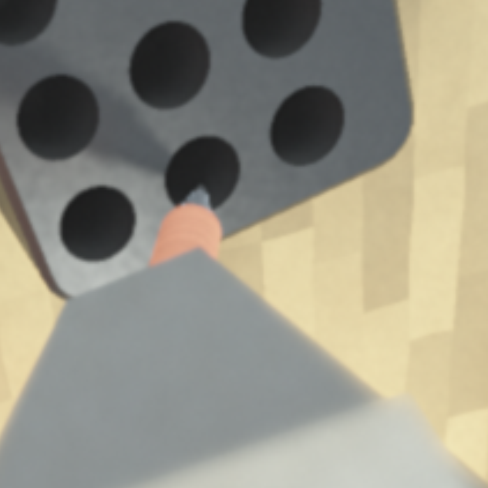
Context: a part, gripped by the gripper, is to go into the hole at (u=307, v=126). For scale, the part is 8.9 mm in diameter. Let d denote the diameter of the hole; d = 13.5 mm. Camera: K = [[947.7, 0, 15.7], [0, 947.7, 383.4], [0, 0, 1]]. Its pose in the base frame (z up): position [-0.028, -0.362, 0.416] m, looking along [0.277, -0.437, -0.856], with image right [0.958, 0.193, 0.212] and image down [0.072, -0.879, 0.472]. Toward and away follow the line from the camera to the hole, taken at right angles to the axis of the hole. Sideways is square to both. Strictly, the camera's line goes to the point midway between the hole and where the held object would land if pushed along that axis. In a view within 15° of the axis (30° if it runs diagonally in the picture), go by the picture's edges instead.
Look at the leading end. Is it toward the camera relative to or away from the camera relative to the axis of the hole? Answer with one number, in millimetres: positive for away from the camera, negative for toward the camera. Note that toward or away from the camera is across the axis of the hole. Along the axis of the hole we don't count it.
-10.8
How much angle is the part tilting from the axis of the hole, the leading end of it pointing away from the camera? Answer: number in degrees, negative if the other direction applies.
22
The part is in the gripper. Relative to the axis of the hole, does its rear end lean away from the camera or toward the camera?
Toward
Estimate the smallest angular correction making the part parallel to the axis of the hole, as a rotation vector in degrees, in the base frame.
[-7, 25, 0]
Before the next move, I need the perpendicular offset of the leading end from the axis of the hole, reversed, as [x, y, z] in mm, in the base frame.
[15.9, 12.5, 0.0]
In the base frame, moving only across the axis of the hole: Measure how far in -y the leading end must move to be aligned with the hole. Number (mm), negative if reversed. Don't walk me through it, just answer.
-12.5
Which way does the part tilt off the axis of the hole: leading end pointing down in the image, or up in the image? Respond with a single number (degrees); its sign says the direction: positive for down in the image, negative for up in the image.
-15
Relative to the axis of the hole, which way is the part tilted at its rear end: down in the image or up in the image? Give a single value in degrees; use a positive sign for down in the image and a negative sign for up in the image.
15
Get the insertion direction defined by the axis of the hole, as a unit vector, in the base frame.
[0.00, 0.00, -1.00]
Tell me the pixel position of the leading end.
[201, 187]
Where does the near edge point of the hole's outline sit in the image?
[278, 107]
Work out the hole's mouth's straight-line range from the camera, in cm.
17.0 cm
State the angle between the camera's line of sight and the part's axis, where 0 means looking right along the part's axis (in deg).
19°
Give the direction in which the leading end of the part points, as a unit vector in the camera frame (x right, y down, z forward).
[0.24, -0.50, 0.83]
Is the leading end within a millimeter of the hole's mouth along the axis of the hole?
Yes
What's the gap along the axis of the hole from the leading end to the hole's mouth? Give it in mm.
0.3 mm
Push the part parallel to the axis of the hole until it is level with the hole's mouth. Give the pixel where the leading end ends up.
[200, 186]
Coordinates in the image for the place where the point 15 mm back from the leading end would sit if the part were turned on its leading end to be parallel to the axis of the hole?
[238, 216]
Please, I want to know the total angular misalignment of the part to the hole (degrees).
26°
